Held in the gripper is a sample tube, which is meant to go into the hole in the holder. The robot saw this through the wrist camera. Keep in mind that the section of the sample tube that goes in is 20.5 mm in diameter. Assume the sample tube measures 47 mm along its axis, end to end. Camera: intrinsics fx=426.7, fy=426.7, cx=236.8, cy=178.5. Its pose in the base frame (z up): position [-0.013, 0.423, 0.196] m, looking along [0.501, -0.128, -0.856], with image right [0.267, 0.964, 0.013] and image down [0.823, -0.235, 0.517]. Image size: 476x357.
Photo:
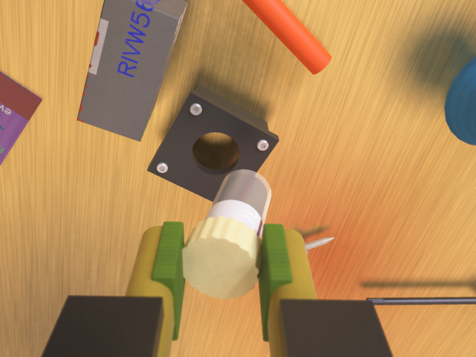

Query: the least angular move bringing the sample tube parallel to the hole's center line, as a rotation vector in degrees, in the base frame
[-12, 4, 0]
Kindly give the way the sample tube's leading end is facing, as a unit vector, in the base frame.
[0.06, 0.21, -0.98]
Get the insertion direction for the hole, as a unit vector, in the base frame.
[0.00, 0.00, -1.00]
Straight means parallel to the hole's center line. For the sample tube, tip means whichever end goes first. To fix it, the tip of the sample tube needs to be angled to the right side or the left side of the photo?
It needs to be angled to the left side.
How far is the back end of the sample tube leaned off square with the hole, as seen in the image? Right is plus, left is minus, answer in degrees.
-13°
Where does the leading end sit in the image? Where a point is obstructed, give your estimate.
x=246, y=190
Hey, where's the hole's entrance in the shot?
x=215, y=154
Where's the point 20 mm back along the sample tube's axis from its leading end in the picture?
x=236, y=219
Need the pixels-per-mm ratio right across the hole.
2.2
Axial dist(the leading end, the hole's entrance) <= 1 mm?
No
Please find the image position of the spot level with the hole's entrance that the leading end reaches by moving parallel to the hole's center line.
x=244, y=155
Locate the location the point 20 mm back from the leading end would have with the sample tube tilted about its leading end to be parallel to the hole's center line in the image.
x=248, y=219
